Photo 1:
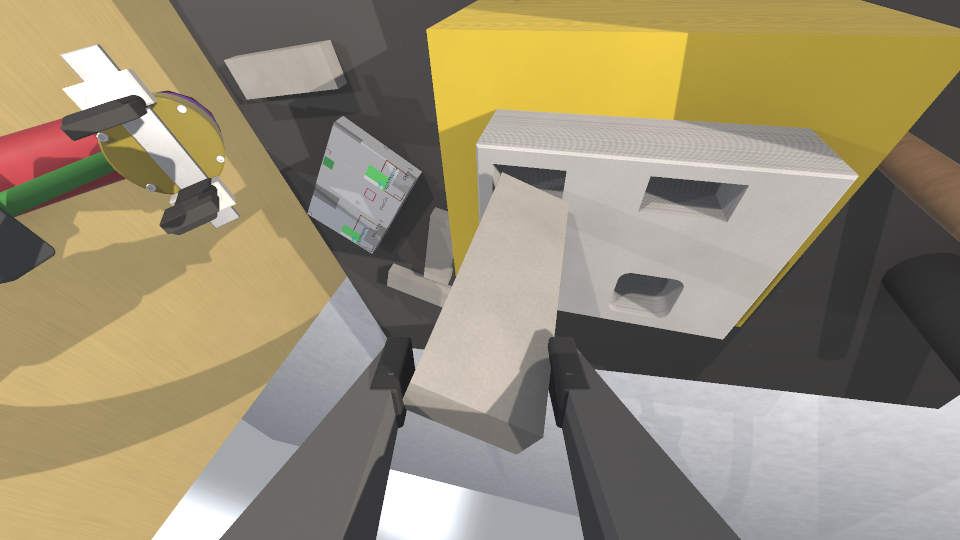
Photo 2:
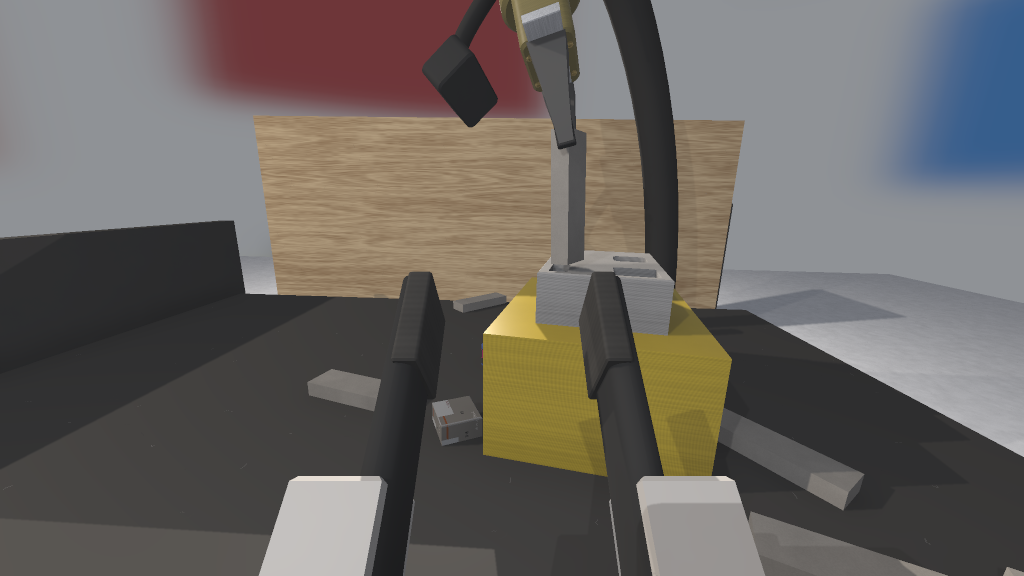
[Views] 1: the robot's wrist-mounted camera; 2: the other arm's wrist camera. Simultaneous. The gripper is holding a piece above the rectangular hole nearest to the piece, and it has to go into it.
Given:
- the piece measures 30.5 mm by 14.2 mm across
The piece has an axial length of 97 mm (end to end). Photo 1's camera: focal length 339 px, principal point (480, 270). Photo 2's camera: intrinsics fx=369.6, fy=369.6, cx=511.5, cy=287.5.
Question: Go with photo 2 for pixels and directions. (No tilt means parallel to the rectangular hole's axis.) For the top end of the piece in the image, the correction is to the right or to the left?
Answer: right

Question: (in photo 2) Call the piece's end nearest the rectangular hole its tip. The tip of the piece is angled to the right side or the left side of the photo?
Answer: It is angled to the right side.

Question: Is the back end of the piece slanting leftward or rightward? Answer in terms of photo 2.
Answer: It slants leftward.

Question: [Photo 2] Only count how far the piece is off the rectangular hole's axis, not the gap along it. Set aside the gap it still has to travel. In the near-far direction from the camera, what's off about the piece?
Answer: It's too far from the camera.

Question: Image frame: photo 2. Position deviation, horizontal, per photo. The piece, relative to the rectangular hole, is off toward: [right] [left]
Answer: Right
